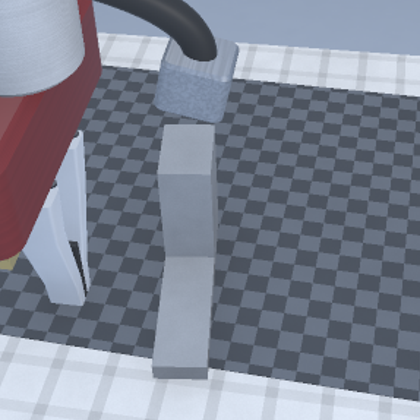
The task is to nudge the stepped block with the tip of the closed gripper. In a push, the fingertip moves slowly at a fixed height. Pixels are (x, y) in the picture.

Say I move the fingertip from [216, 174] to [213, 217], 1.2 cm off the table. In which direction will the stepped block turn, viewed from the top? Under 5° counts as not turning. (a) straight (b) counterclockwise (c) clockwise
c
